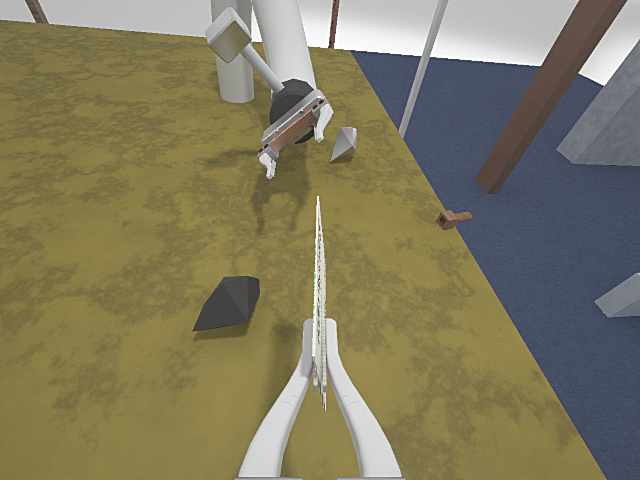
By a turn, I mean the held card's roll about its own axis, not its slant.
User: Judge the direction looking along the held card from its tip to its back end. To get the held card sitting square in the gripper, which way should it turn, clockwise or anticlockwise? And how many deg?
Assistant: 4° anticlockwise

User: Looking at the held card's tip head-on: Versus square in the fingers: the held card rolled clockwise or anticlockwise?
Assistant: clockwise

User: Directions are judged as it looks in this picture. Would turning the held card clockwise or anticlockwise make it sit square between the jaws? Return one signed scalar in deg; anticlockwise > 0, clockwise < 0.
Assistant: -4

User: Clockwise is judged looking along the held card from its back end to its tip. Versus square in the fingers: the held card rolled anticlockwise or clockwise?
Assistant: anticlockwise
